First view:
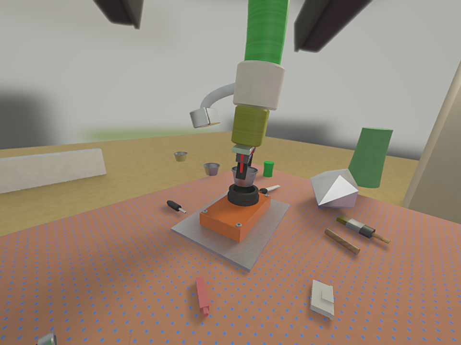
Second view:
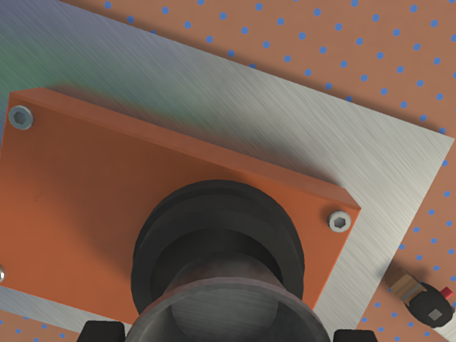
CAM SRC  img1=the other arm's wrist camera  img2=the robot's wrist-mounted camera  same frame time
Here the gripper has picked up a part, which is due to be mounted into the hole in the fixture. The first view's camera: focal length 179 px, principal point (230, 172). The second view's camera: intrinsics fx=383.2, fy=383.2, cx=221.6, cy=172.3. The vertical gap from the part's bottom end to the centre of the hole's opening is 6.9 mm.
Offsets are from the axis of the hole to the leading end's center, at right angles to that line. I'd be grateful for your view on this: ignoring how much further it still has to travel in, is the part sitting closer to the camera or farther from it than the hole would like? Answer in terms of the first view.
farther

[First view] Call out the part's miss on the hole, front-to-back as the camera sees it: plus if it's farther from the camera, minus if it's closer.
+2.5 mm

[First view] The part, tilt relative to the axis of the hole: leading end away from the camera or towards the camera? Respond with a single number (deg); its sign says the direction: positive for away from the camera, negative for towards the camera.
-3

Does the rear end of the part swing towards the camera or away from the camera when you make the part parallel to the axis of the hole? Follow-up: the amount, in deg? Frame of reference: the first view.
3° towards
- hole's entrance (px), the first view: (243, 188)
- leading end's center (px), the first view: (243, 183)
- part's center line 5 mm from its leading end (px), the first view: (243, 180)
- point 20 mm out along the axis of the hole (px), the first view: (244, 176)
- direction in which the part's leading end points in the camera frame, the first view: [-0.05, 0.95, 0.29]
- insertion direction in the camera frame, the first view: [-0.04, 0.94, 0.34]
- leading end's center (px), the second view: (224, 302)
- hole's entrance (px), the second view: (216, 289)
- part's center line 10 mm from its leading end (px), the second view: (225, 329)
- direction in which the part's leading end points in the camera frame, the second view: [-0.02, -0.29, 0.96]
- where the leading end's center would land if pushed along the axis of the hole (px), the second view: (225, 286)
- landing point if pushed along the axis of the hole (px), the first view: (243, 187)

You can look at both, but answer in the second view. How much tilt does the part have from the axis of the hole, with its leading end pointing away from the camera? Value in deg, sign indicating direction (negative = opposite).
0
